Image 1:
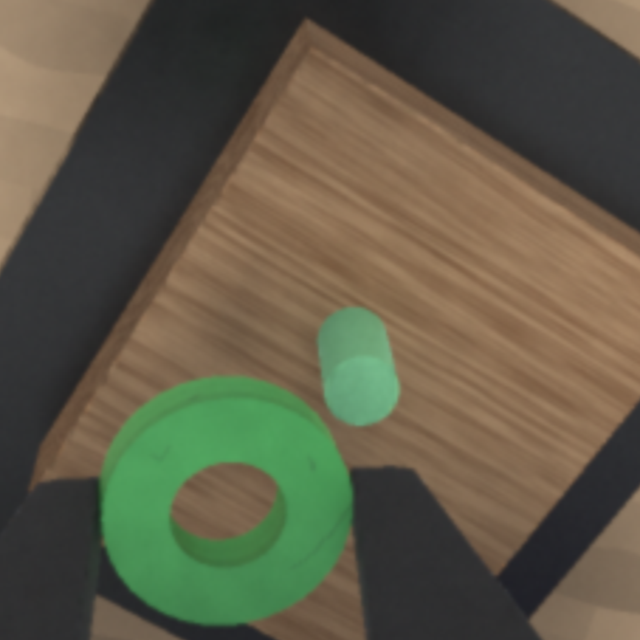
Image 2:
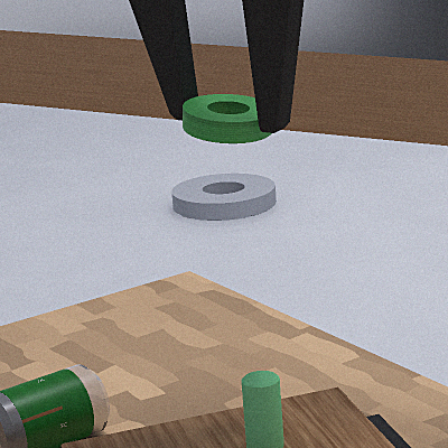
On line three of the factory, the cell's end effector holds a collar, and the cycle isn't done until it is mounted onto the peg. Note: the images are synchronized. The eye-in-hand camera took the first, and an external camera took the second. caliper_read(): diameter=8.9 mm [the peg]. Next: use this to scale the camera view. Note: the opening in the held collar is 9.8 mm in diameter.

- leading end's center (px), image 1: [220, 488]
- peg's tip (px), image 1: [362, 392]
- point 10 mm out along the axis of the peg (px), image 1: [368, 427]
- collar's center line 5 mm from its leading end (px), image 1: [228, 514]
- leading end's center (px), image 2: [228, 129]
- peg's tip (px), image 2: [260, 377]
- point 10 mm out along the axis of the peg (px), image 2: [257, 337]
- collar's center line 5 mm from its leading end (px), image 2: [228, 108]
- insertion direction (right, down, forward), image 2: [0.03, 0.93, 0.36]
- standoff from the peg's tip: 53.6 mm
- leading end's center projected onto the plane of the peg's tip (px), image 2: [244, 343]
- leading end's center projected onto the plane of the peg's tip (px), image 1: [223, 284]
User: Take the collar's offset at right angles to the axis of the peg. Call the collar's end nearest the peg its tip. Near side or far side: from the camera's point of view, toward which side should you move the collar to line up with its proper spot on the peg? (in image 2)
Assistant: Near side
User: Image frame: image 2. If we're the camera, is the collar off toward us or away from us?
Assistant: away from us
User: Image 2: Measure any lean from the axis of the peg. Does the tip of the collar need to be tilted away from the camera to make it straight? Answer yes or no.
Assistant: no
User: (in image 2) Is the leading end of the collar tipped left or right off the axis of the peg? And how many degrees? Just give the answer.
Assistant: left, 5.6 deg
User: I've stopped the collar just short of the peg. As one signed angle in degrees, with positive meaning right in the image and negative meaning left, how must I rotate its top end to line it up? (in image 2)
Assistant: -5.6°
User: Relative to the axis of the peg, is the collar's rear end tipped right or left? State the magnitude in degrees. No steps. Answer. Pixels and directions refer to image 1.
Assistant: right, 7.1 deg
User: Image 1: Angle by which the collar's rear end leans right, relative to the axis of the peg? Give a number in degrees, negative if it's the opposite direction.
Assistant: +7.1
